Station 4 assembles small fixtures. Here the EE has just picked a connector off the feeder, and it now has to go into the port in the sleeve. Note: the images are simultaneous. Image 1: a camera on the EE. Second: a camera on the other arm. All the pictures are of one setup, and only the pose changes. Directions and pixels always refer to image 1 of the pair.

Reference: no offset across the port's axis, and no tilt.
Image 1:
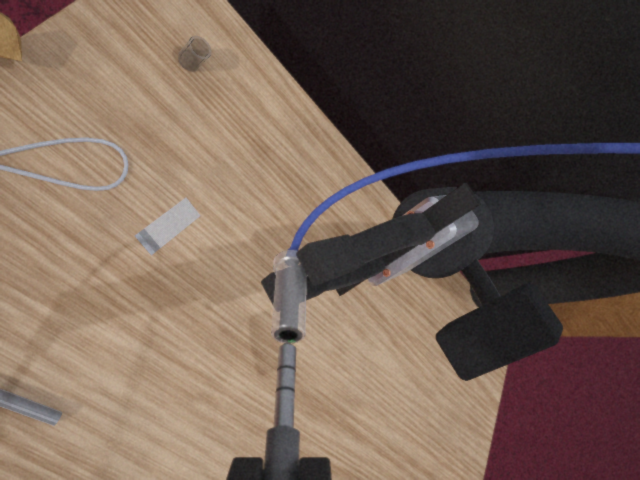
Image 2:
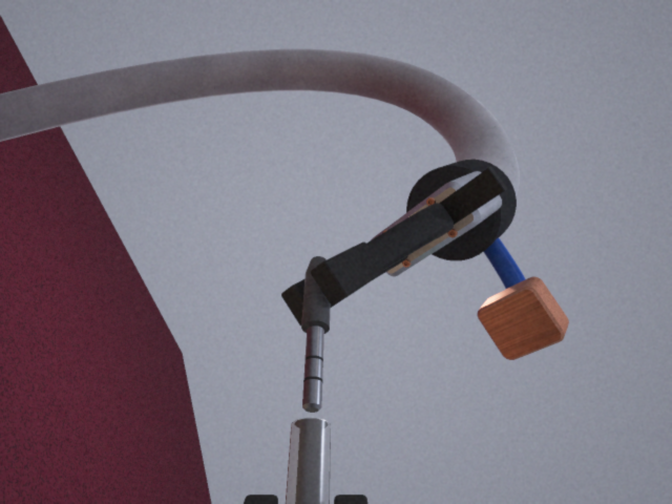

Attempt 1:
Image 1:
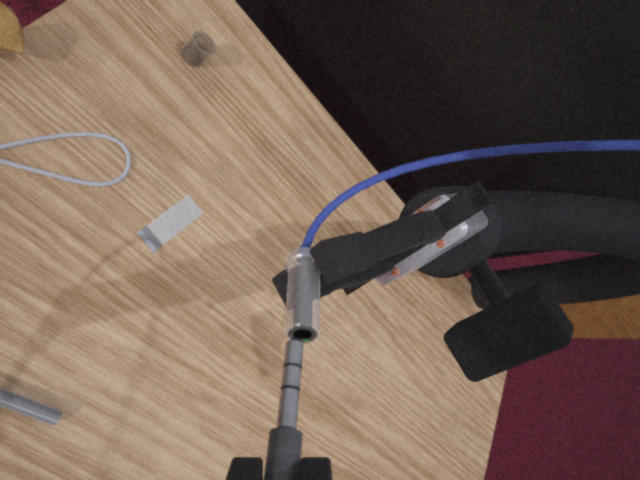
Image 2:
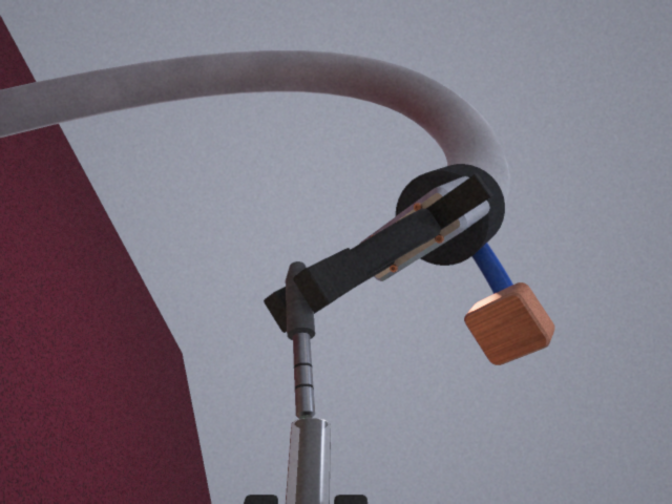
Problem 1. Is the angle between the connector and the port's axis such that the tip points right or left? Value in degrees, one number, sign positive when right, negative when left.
+3

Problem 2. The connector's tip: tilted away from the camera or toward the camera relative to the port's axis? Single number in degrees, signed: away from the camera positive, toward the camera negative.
-5

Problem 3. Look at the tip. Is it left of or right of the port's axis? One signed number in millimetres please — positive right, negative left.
-2.7

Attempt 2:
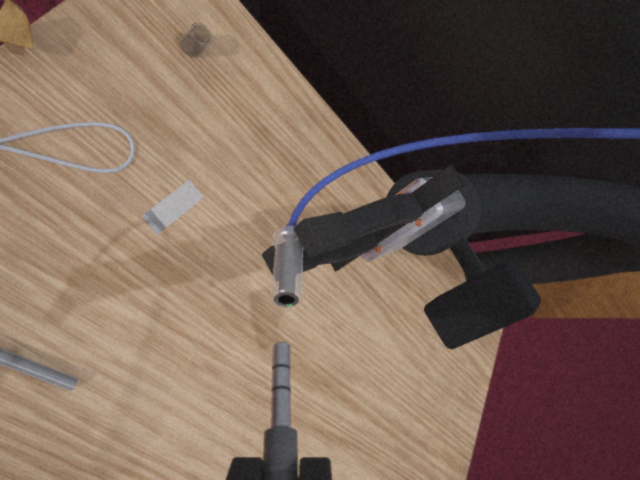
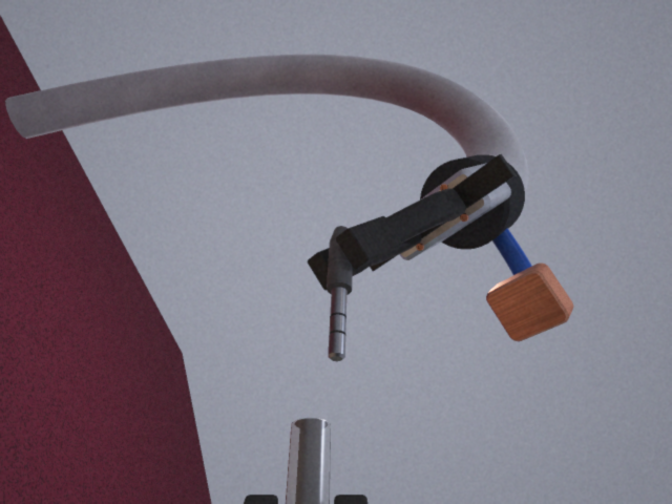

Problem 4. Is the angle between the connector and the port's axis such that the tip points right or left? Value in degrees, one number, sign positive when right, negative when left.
-3

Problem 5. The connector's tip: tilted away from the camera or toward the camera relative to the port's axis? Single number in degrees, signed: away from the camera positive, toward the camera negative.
0

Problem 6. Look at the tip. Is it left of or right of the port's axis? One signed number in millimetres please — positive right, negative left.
-0.9

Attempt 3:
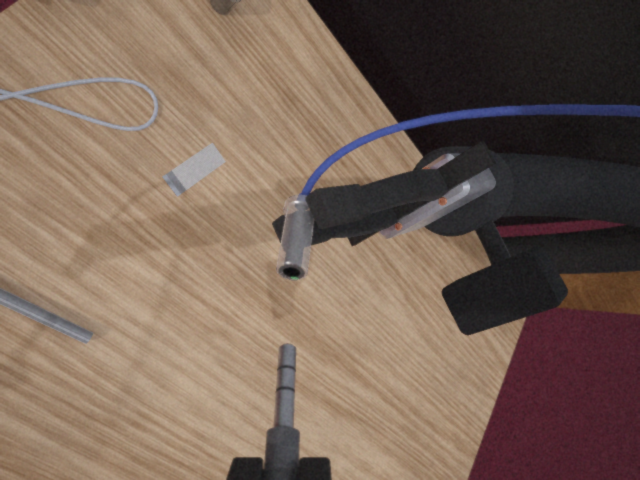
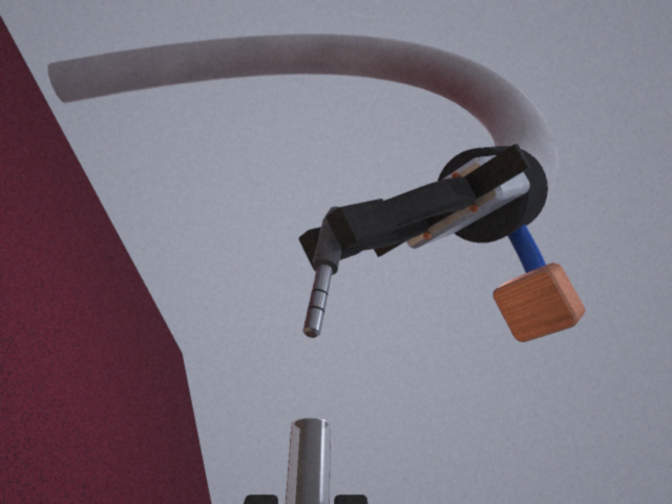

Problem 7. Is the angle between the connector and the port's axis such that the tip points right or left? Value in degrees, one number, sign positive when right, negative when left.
-5

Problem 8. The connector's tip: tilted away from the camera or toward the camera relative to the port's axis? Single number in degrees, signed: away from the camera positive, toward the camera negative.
+6

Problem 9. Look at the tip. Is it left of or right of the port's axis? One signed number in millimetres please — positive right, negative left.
+2.7
